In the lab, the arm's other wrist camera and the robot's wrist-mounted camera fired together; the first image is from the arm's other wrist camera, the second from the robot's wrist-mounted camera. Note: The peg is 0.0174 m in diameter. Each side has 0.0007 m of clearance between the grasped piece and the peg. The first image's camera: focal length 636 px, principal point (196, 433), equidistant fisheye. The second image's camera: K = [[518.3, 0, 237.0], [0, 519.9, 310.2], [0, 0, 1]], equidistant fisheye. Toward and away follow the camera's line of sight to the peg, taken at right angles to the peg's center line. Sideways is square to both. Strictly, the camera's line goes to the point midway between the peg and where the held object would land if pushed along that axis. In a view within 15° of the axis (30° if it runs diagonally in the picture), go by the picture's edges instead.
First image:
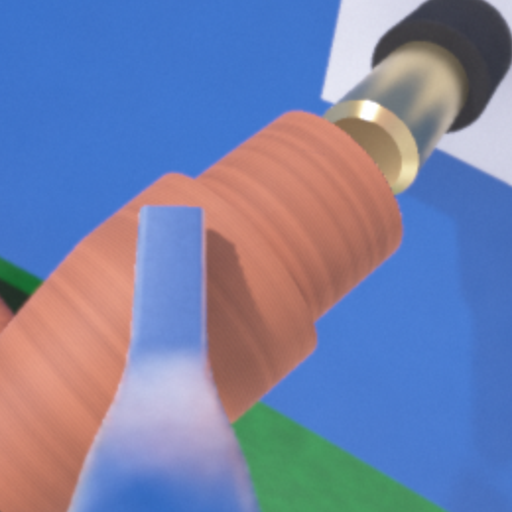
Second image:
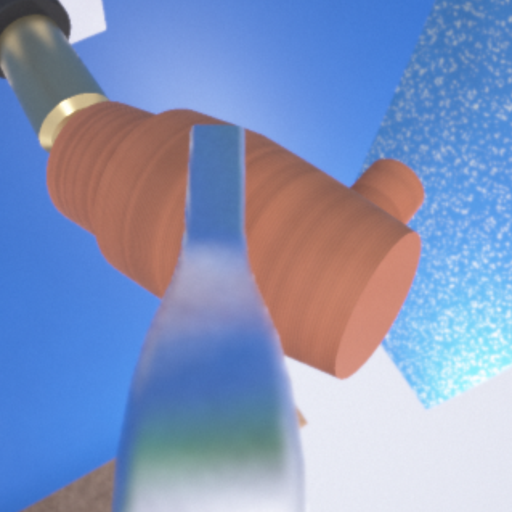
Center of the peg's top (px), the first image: (361, 155)
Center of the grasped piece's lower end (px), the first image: (336, 185)
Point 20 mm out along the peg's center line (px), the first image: (306, 219)
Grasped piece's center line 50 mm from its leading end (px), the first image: (63, 413)
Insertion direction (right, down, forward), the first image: [0.54, -0.71, 0.45]
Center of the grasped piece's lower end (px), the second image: (100, 162)
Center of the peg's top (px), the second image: (81, 131)
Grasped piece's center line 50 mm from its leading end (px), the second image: (307, 267)
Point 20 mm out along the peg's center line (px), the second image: (122, 198)
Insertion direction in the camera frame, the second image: [-0.54, -0.80, 0.27]
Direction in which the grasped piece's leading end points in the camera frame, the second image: [-0.75, -0.46, 0.47]
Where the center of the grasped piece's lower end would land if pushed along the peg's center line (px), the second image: (81, 131)
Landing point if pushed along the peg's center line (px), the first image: (361, 156)
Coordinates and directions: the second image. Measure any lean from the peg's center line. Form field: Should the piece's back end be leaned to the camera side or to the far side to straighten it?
The back end should be leaned 16° to the far side.
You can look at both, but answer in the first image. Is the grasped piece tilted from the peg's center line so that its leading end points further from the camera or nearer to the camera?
Nearer
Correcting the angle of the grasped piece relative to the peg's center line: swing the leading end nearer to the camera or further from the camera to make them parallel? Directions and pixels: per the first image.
Further
